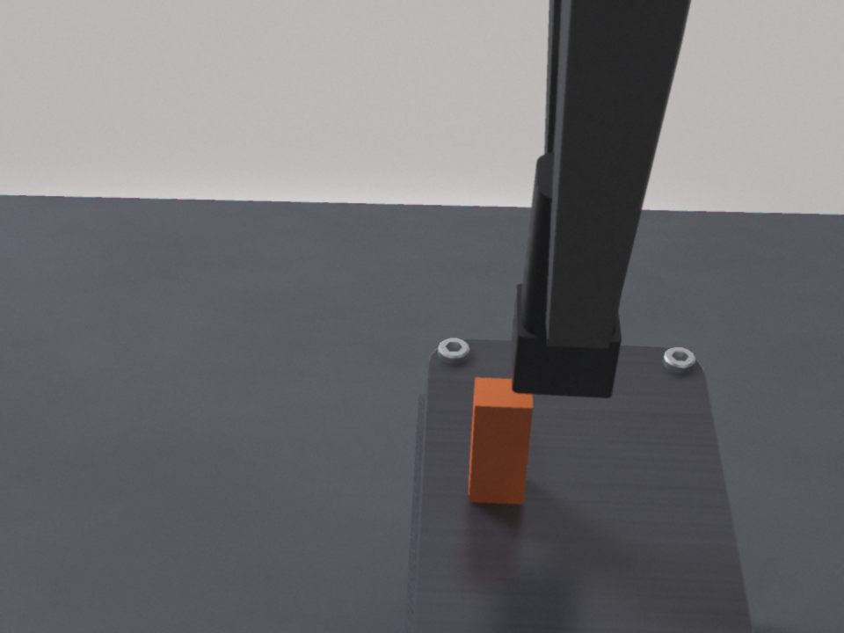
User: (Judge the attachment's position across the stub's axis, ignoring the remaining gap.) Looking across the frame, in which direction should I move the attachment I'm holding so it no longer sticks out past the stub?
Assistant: To the left.
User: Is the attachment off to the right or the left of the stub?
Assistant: It's off to the right.
